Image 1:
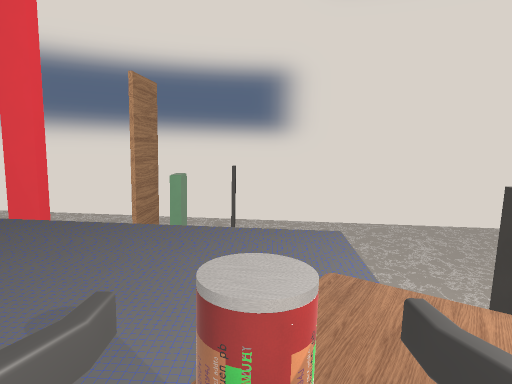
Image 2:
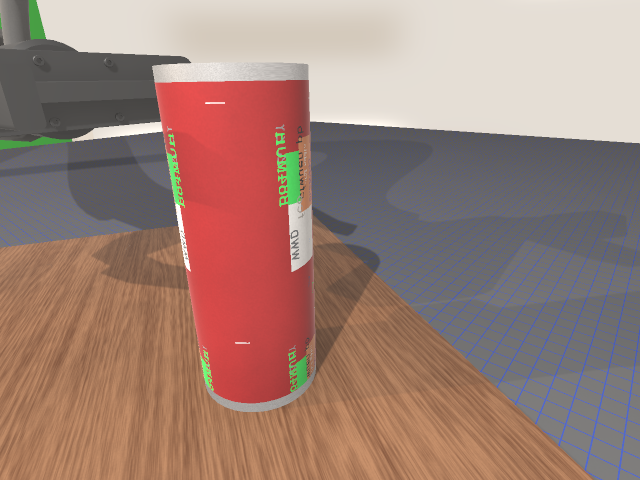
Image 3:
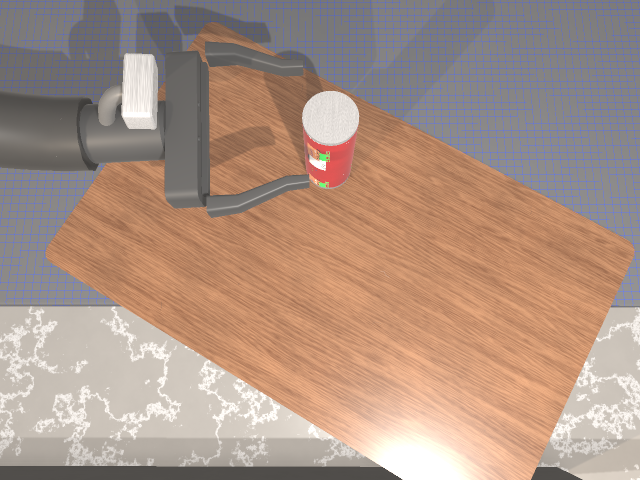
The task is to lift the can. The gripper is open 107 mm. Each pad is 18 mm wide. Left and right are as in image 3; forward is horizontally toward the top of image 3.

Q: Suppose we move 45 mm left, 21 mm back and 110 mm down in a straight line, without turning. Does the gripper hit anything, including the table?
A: Yes.
